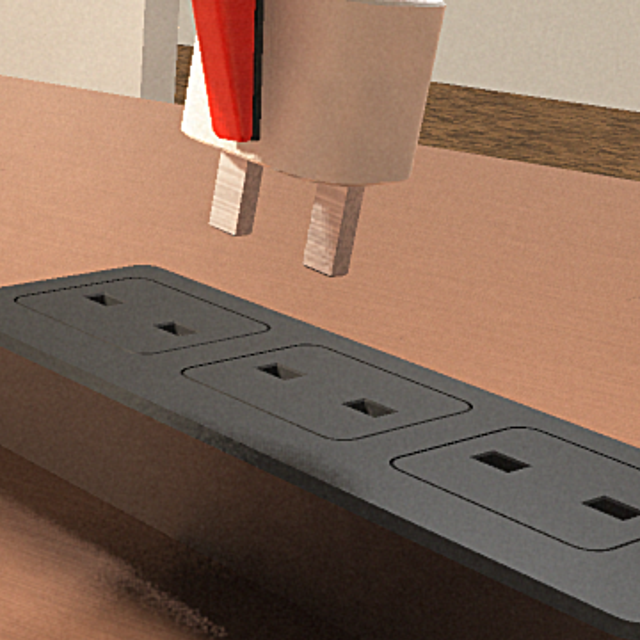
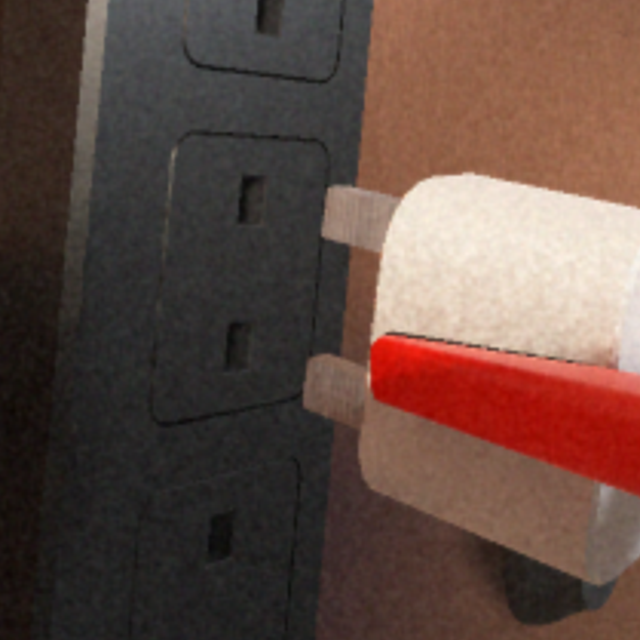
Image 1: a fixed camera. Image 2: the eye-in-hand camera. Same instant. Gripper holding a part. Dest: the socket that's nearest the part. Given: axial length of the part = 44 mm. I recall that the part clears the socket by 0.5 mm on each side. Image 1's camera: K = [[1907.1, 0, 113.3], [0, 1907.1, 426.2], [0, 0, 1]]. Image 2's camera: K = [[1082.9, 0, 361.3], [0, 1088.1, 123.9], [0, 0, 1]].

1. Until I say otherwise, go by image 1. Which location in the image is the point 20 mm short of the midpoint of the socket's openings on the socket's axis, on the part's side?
(334, 276)
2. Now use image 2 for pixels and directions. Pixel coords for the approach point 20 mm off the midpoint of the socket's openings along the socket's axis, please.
(347, 297)
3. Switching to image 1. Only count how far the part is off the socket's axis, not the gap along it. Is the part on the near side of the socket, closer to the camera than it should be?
Yes
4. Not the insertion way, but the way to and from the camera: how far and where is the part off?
6.7 mm too close to the camera
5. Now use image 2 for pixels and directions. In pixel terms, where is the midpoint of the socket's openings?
(246, 274)
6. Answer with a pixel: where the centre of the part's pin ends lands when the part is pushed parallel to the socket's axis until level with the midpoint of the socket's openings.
(188, 264)
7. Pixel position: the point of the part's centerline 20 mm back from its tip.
(455, 336)
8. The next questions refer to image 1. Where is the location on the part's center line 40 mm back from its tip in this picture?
(320, 6)
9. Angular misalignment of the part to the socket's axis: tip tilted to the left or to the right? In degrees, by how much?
left, 5.9°
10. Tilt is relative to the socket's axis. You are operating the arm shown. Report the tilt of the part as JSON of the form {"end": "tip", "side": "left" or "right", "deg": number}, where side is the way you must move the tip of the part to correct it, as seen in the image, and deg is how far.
{"end": "tip", "side": "right", "deg": 5.9}
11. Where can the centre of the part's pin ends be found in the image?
(276, 251)
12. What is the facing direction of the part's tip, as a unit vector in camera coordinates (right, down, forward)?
[-0.14, 0.92, 0.36]
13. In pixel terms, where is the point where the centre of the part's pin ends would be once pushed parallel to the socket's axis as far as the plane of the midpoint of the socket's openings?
(265, 397)
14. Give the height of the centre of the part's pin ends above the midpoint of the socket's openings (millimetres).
25.4 mm
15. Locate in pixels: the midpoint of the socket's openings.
(324, 389)
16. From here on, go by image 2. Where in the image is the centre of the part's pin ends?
(321, 295)
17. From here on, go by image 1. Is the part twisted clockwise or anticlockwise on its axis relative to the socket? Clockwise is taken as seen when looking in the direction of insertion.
anticlockwise
